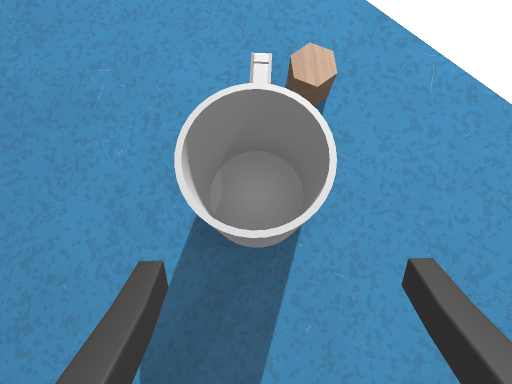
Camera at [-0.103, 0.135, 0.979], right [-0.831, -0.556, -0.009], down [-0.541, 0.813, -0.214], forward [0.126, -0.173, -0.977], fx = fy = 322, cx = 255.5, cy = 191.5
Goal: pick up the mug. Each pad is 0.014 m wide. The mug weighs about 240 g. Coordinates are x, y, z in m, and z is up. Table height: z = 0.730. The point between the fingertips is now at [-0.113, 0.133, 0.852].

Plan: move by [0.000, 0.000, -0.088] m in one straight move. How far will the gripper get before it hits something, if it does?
All the way

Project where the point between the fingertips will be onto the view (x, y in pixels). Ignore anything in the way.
[274, 269]

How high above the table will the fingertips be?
0.035 m

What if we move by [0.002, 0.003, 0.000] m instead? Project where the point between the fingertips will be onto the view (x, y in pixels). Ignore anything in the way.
[276, 277]

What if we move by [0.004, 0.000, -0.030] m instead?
[273, 267]

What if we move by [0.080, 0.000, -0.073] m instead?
[169, 197]

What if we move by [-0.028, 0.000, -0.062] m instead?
[318, 299]

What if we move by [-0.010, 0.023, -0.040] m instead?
[270, 323]

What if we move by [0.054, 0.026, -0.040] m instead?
[162, 254]

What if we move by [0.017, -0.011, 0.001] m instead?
[264, 224]

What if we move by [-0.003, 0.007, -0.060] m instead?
[274, 284]
